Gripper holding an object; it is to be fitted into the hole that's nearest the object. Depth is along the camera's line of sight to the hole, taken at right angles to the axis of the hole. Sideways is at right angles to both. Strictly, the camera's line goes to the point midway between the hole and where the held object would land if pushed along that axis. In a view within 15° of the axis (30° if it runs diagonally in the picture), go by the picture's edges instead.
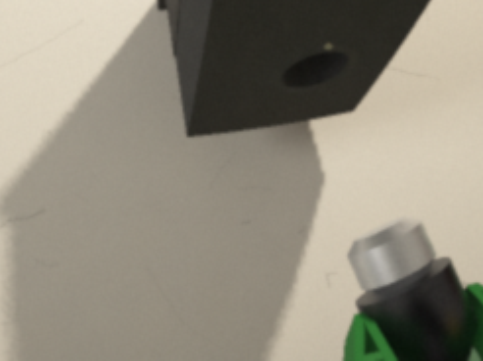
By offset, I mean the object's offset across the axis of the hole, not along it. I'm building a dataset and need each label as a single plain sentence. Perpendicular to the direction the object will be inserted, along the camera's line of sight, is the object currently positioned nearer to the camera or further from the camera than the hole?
It is positioned nearer to the camera.
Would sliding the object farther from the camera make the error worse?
No
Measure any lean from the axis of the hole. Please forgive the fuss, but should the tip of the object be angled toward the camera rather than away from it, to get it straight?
No
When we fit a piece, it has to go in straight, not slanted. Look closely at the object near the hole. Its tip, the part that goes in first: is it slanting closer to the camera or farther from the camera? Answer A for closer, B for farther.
A
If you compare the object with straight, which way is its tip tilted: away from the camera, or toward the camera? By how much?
Toward the camera, 11 degrees
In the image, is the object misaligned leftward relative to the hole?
No
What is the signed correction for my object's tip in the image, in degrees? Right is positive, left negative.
7°
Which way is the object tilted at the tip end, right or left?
Left
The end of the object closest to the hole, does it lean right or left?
It leans left.
